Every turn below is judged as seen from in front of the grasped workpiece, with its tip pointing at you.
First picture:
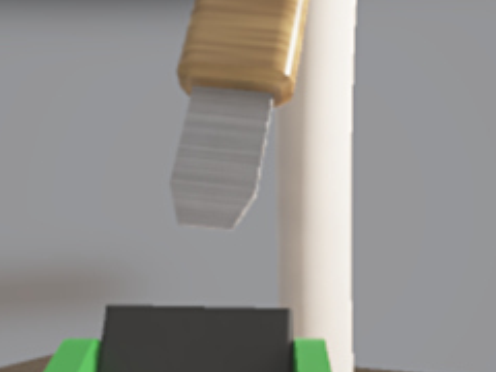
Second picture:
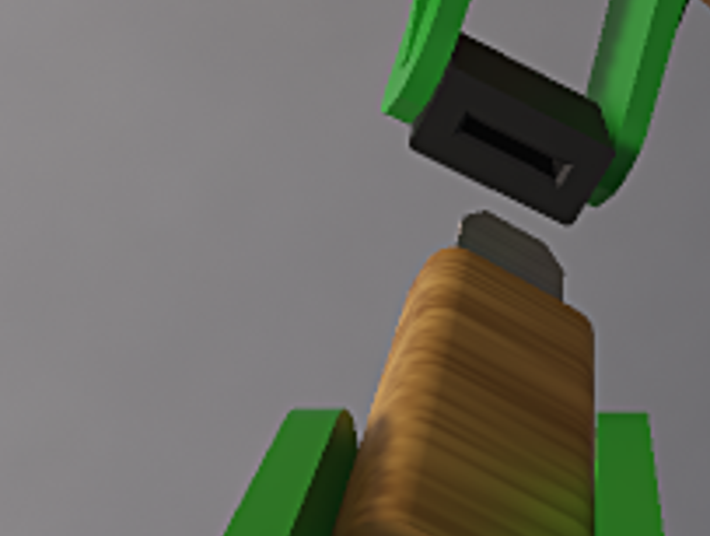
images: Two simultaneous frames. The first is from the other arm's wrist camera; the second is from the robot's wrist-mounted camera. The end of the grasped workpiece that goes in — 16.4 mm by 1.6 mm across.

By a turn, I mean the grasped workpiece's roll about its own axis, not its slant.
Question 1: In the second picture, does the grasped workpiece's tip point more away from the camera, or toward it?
Away
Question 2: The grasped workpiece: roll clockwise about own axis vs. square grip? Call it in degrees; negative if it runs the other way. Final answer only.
-30.3
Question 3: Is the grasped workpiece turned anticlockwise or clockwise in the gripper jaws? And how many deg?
30.3 degrees anticlockwise
